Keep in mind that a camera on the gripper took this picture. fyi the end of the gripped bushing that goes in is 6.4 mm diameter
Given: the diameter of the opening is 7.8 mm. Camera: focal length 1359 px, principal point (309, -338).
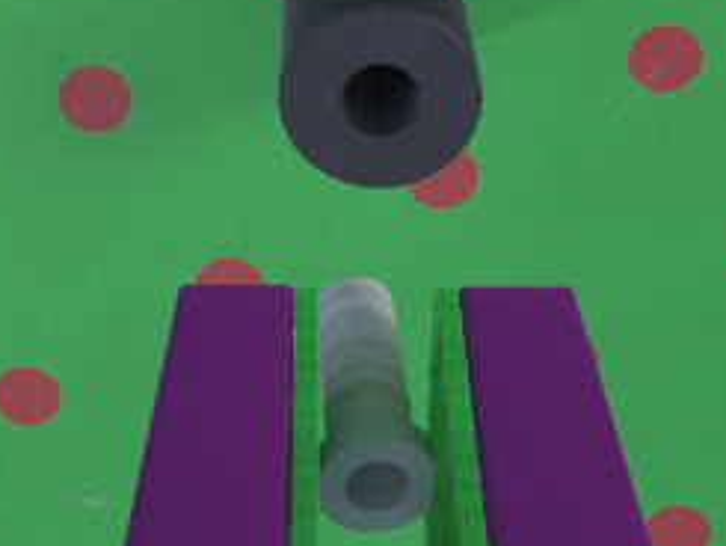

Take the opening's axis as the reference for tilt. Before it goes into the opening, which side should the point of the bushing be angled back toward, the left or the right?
It should be angled back toward the right.

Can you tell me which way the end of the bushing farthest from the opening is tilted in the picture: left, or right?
Right

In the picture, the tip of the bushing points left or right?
left

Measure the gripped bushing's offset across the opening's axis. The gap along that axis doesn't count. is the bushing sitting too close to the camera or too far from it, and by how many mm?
too far from the camera, 4.8 mm

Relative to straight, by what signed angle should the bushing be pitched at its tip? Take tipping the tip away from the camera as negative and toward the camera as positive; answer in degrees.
-6°

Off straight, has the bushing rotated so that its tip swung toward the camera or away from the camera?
Toward the camera

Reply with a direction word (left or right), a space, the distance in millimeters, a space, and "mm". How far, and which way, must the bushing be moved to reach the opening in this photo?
right 3.4 mm
